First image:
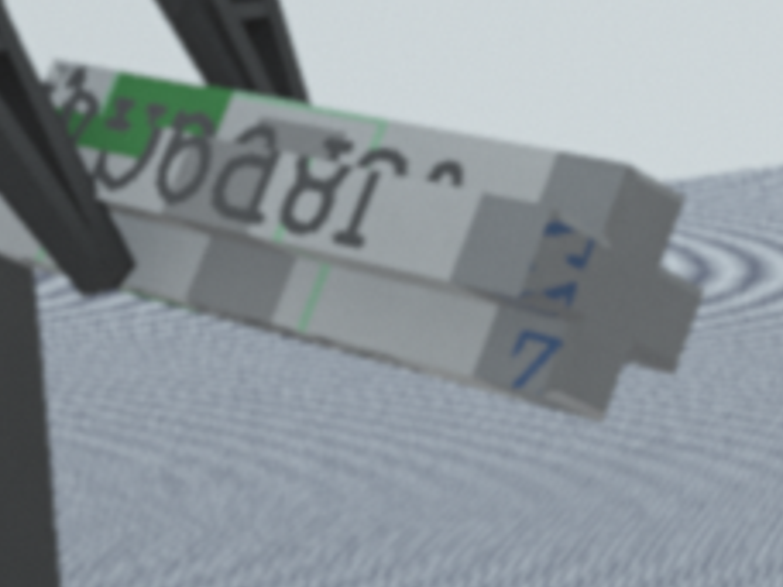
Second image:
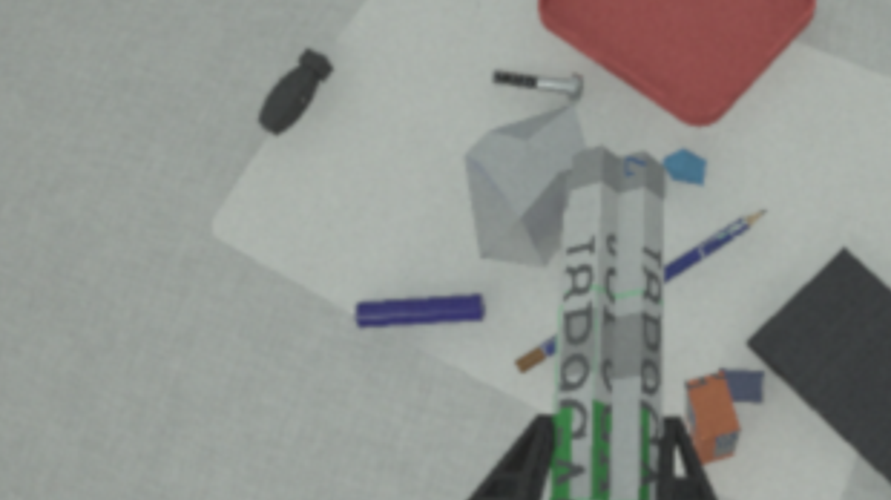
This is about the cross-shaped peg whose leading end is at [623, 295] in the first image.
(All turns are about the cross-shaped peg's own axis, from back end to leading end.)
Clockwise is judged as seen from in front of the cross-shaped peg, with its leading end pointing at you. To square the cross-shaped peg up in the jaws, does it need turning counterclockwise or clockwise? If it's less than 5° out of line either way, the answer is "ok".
Counterclockwise
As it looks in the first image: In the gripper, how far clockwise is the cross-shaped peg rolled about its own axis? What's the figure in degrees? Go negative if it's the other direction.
30
